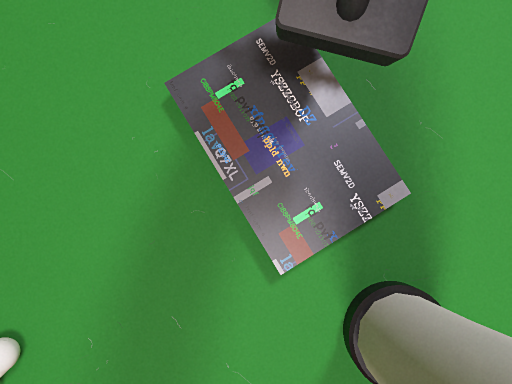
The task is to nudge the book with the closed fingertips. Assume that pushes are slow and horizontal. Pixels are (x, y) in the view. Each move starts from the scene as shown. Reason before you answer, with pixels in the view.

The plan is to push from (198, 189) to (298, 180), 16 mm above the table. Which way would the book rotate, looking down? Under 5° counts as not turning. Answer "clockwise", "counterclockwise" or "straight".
Center of mass: (284, 140)
Looking along the push, its line passes 39 mm right of the center of mass.
Pushing on the right turns it counterclockwise.
Answer: counterclockwise

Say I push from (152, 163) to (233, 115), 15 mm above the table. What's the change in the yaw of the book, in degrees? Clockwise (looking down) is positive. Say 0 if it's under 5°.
Center of mass: (284, 140)
Looking along the push, its line passes 43 mm left of the center of mass.
Pushing on the left turns it clockwise.
Answer: 15

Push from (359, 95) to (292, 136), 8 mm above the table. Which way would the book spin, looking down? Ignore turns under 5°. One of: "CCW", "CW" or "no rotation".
Center of mass: (284, 140)
The line of the push goes through the center of mass.
That leaves almost no lever to turn it.
Answer: no rotation

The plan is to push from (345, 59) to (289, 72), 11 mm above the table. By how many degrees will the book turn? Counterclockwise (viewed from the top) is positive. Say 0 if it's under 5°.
Center of mass: (284, 140)
Looking along the push, its line passes 62 mm right of the center of mass.
Pushing on the right turns it counterclockwise.
Answer: 15

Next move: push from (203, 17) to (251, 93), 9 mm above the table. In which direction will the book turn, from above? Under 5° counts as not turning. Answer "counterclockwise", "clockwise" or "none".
Center of mass: (284, 140)
Looking along the push, its line passes 3 mm right of the center of mass.
That leaves almost no lever to turn it.
Answer: none
